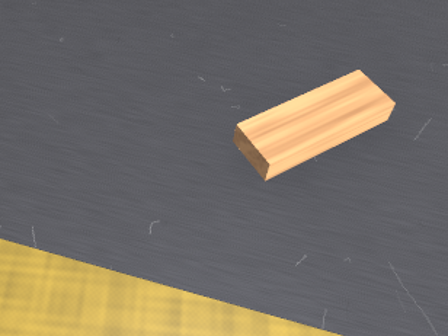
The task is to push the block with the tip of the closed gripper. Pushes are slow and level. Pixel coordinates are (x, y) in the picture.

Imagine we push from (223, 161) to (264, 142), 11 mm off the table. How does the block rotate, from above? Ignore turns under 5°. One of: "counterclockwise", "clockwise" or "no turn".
no turn
